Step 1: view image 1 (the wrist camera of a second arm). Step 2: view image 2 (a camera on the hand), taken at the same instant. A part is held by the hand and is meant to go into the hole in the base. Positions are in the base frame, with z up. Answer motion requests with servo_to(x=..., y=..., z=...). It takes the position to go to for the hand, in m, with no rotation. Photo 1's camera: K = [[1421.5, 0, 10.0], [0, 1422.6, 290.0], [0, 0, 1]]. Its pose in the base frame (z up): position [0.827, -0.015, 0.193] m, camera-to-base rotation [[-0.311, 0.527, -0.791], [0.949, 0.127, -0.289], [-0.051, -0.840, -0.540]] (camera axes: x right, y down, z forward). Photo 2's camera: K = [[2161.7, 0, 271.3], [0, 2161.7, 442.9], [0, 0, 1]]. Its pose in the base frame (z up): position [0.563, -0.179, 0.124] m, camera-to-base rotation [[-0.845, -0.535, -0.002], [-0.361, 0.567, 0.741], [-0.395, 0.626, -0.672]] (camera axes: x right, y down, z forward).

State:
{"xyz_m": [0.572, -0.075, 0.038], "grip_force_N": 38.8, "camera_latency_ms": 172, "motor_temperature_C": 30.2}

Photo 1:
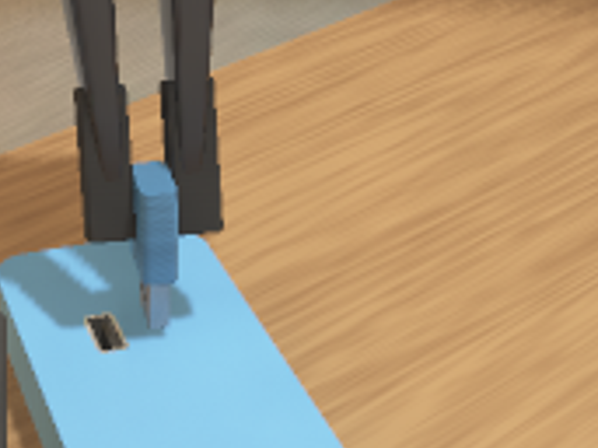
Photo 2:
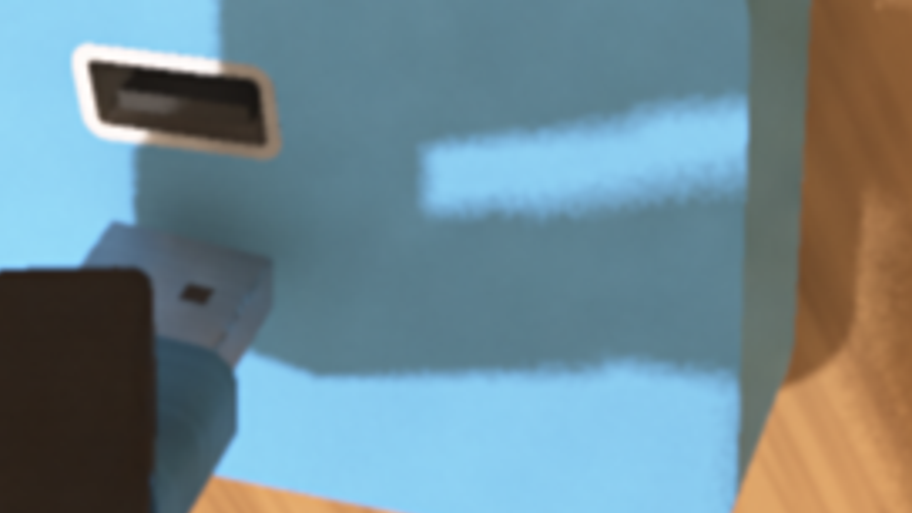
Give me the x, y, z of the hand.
[0.572, -0.075, 0.038]
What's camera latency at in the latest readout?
172 ms
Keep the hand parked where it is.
servo_to(x=0.572, y=-0.075, z=0.038)
